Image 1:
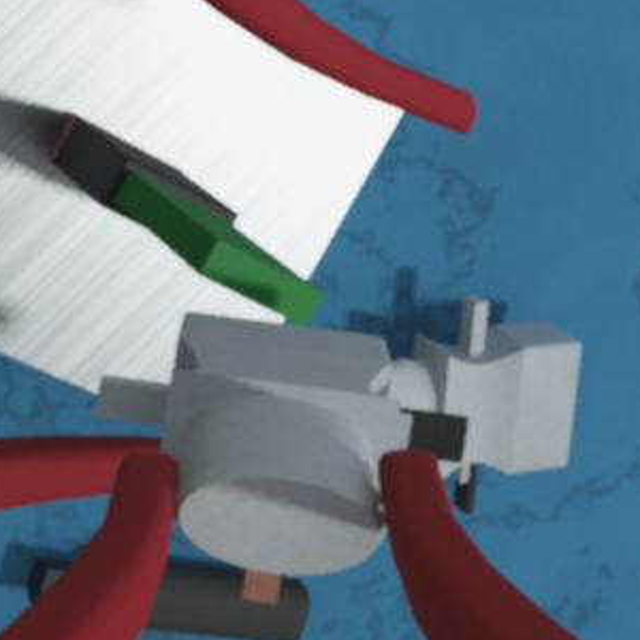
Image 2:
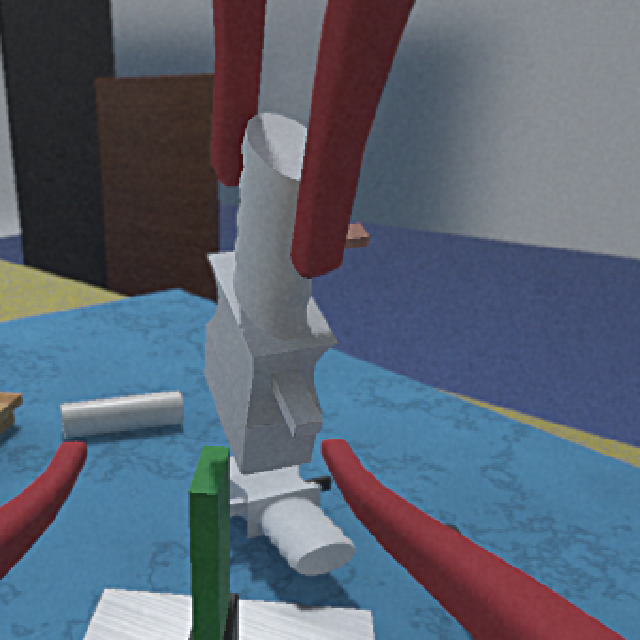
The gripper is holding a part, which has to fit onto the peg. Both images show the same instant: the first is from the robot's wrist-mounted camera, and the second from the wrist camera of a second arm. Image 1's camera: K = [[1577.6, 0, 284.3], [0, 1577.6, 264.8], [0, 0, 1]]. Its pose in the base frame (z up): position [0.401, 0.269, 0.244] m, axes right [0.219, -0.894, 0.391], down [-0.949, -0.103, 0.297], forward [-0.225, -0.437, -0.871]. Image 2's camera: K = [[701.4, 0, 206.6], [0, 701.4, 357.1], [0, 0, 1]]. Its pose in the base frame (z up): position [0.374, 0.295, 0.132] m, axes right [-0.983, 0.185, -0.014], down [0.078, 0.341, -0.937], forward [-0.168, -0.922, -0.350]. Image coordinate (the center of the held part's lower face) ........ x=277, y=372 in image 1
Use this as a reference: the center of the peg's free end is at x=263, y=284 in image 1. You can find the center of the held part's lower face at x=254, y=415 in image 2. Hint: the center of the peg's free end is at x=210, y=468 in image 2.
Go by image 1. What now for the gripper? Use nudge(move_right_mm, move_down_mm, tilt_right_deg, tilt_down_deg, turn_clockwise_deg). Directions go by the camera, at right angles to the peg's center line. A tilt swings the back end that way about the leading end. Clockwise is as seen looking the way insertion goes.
nudge(2.2, -7.9, 22, 7, 23)
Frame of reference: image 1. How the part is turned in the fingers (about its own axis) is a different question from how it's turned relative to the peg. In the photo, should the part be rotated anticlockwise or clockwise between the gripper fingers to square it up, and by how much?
It should be rotated 9° anticlockwise between the fingers.
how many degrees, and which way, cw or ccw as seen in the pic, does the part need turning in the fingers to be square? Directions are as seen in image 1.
9° ccw
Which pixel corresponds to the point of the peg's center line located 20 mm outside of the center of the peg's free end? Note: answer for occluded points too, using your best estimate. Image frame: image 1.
x=328, y=337
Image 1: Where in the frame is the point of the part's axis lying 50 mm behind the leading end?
x=279, y=517
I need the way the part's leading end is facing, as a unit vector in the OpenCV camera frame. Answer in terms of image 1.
[-0.01, -0.20, 0.98]
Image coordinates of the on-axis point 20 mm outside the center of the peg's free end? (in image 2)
x=208, y=366
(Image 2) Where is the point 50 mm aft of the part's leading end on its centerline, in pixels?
x=284, y=160
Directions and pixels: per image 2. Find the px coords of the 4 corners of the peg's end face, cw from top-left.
x=203, y=445, x=229, y=446, x=218, y=494, x=188, y=492
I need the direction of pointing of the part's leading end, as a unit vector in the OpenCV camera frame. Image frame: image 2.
[-0.03, 0.72, 0.69]
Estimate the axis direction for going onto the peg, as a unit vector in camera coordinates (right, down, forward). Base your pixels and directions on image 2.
[0.01, 0.94, 0.35]
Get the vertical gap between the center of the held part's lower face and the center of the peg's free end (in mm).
9.9 mm
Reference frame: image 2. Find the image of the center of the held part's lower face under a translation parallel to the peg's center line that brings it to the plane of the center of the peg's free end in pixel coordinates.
x=254, y=464
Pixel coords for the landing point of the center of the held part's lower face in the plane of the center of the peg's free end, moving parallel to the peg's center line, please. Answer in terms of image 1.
x=247, y=345
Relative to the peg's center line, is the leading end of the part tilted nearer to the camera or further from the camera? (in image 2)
further
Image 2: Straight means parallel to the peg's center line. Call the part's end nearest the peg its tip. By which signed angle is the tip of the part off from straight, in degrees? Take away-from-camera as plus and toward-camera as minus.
+23°
